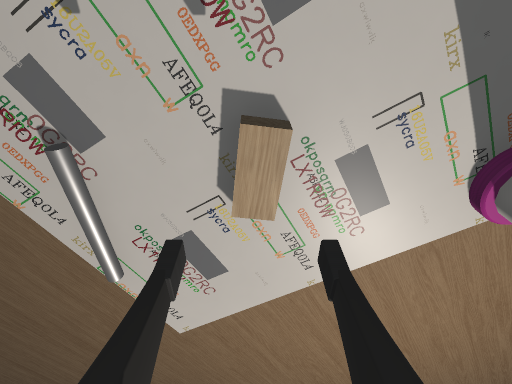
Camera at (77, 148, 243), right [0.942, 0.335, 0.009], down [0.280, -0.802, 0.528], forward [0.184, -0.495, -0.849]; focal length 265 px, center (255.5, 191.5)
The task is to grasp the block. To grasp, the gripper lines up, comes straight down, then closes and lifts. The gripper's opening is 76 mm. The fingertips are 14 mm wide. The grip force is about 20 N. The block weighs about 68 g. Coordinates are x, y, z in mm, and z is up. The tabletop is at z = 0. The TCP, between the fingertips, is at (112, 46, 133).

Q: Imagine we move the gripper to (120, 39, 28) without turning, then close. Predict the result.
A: The fingers miss it, and close on air.
